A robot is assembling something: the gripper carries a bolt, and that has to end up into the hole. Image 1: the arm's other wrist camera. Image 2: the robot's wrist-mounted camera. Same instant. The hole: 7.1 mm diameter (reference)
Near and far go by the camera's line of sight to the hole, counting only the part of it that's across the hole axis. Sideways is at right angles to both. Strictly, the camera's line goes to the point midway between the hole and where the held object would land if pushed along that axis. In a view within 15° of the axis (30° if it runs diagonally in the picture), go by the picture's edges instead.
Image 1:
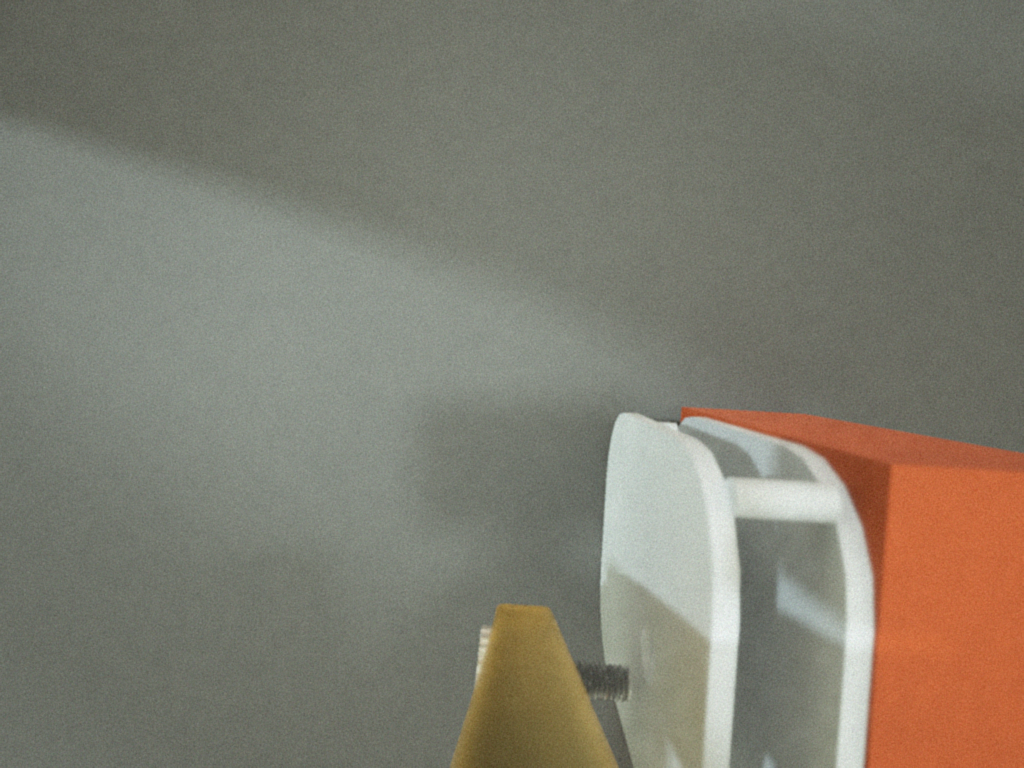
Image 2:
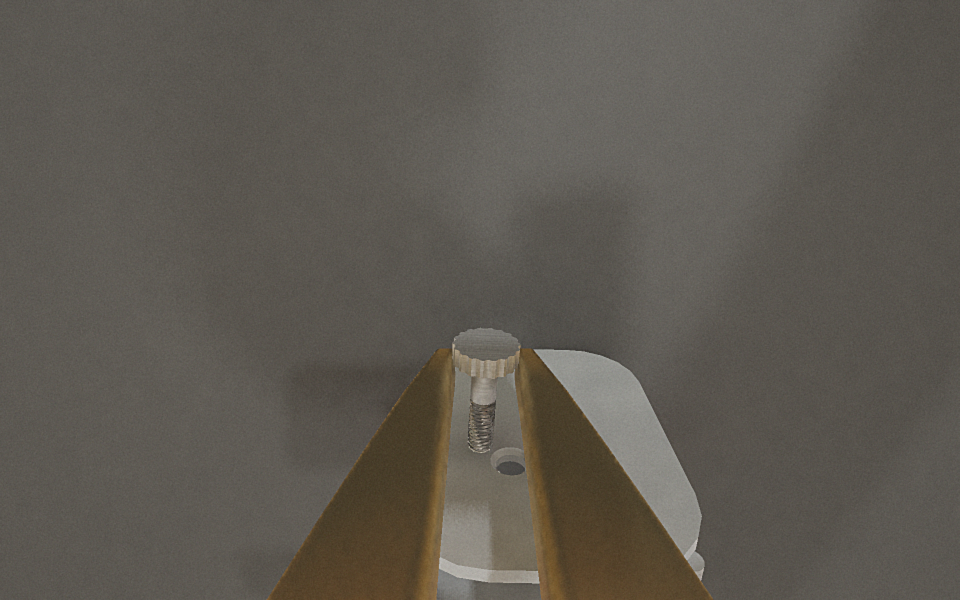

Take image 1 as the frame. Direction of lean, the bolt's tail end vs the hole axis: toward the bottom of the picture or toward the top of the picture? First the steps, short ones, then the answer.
Tip at (628,683)
20 mm back along its center line: (517,672)
If it were straight, that would be at (517,676)
The difference has a component of 3.9 px toward the top of the picture
At about 6.32 px/mm, that's 3.9 / 6.32 = 0.6 mm
Its tail end leans asin(0.6 / 20) = 2° that way, so its tip points toward the bottom of the picture
Answer: up
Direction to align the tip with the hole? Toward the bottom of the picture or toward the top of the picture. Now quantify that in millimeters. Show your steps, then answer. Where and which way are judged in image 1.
Tip at (628,683), hole at (647,652)
Gap along the axis ≈ 2.5 mm
Pushed straight in, it lands at (642,684)
Its miss has a component of 33.2 px toward the bottom of the picture
Scale that way ≈ 6.38 px/mm
Offset = 33.2 / 6.38 = 5.2 mm
Answer: 5.2 mm up
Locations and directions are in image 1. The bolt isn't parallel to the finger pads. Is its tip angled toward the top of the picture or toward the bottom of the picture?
down
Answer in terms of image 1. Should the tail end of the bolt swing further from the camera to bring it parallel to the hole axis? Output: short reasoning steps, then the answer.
If it were straight, the bolt would be seen about 79° from end-on
It's seen about 76° from end-on
Its tail end leans 79 - 76 = 3° nearer to the camera, so its tip points further from the camera
Answer: yes
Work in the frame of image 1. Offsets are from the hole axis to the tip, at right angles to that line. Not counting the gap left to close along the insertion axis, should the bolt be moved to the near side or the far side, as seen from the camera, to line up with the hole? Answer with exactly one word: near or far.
near
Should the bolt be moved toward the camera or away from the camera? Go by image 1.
toward the camera
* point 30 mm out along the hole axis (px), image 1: (476,640)
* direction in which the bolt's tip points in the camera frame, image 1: [0.99, 0.11, 0.02]
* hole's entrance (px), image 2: (510,460)
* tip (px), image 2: (480,445)
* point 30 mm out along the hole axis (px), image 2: (514,345)
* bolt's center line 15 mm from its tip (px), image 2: (483,391)
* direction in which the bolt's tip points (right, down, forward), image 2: [-0.05, 0.91, 0.41]
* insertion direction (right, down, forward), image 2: [0.00, 0.92, 0.39]
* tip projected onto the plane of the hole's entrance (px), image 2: (480,453)
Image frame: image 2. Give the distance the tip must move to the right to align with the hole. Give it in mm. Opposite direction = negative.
7.2
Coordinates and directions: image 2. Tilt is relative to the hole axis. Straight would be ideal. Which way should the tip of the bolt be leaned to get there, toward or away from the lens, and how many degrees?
Toward the lens, 2°
